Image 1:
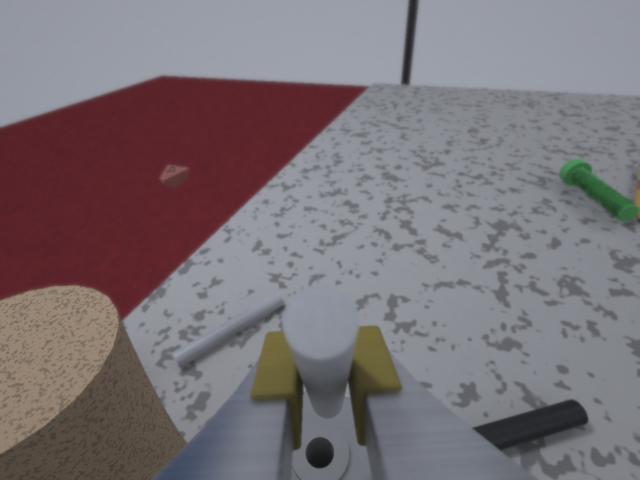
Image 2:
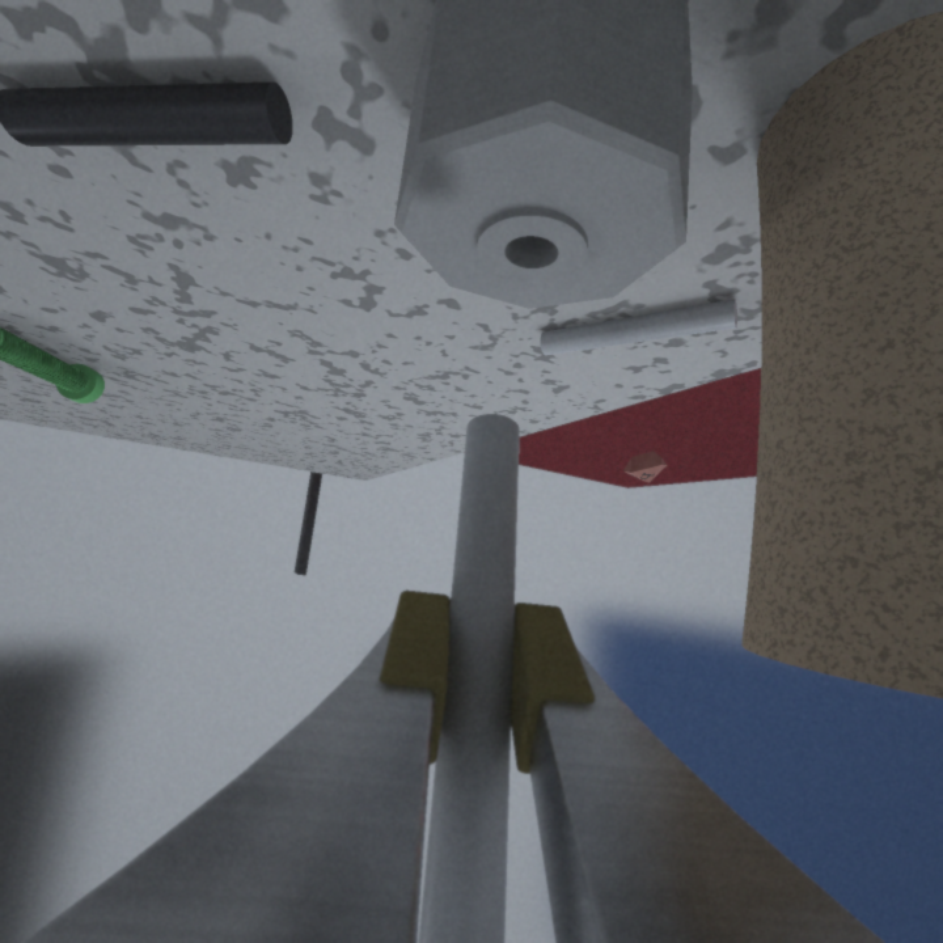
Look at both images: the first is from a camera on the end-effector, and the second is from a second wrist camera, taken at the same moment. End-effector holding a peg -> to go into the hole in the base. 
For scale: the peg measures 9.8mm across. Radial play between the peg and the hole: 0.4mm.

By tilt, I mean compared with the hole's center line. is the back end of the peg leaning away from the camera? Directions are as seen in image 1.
no
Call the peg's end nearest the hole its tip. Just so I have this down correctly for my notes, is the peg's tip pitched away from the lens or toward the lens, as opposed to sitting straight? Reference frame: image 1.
Away
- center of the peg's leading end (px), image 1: (327, 400)
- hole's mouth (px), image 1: (319, 452)
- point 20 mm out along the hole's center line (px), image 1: (317, 426)
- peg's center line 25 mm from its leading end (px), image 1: (326, 385)
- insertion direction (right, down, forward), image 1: [0.04, 0.80, 0.60]
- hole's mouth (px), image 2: (531, 253)
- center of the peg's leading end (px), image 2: (493, 429)
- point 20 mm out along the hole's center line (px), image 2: (522, 348)
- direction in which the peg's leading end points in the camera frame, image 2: [0.07, -0.86, 0.50]
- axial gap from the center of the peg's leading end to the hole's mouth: 36.4 mm
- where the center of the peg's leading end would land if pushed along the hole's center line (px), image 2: (511, 250)
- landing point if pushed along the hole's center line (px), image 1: (330, 451)
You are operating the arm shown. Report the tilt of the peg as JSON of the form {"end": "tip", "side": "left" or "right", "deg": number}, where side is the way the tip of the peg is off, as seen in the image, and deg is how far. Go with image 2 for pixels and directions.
{"end": "tip", "side": "left", "deg": 2}
